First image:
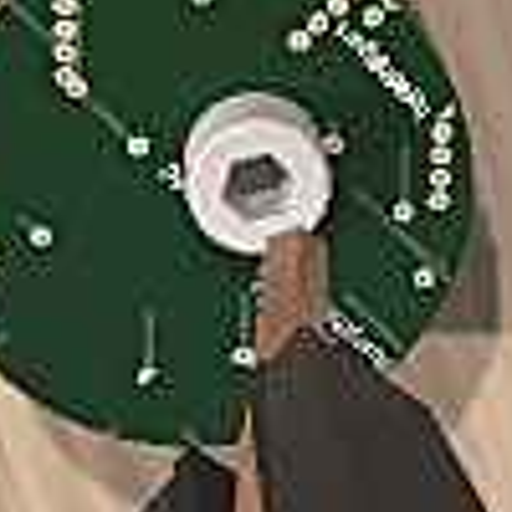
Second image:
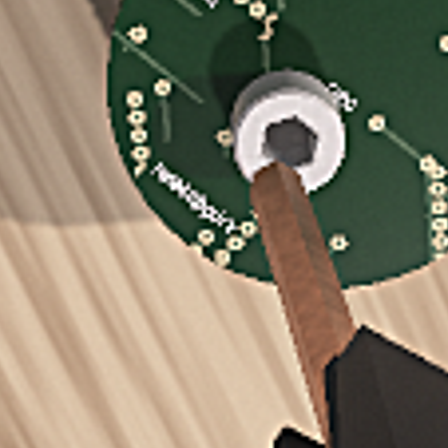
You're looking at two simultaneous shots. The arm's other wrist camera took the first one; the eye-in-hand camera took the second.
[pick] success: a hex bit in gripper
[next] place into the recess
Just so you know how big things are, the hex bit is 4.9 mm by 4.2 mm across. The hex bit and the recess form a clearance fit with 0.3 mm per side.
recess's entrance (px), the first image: (260, 189)
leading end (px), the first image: (295, 256)
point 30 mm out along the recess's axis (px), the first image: (290, 359)
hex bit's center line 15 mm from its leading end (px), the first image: (290, 322)
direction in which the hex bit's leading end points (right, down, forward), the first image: [0.10, -0.10, 0.99]
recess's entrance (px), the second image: (288, 144)
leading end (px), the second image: (274, 184)
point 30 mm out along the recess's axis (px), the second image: (303, 264)
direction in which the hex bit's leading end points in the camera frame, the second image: [-0.11, -0.30, 0.95]
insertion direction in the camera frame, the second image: [0.00, -0.21, 0.98]
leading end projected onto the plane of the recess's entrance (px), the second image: (270, 141)
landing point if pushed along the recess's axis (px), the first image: (283, 195)

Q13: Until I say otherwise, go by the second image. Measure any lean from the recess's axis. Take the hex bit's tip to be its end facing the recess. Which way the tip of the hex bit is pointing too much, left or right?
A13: It points too much to the left.

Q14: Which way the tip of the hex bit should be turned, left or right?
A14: It should be turned to the right.

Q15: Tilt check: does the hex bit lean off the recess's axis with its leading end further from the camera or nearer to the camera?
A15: nearer

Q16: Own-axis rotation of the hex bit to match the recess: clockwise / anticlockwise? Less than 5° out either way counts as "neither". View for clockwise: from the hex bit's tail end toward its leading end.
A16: clockwise
